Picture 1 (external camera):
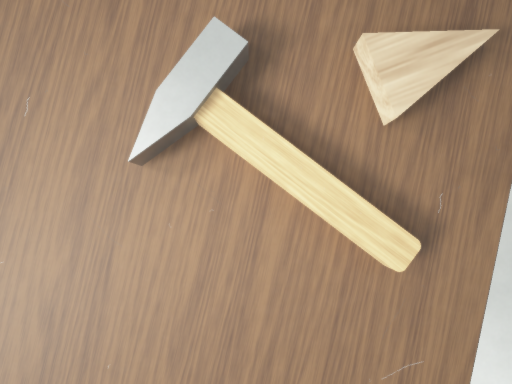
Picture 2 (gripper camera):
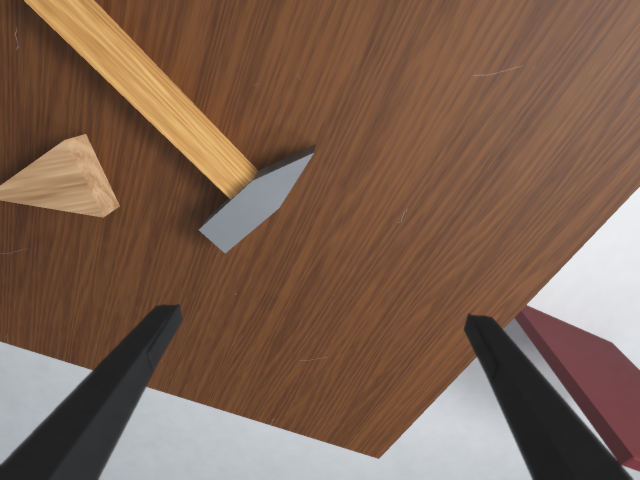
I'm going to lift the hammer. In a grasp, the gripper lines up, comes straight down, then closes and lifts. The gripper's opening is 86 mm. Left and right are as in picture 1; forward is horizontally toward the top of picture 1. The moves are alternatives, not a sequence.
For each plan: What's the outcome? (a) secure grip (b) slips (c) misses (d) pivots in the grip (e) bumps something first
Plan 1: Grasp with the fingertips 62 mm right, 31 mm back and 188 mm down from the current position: e
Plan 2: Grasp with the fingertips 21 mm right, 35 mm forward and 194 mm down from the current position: e
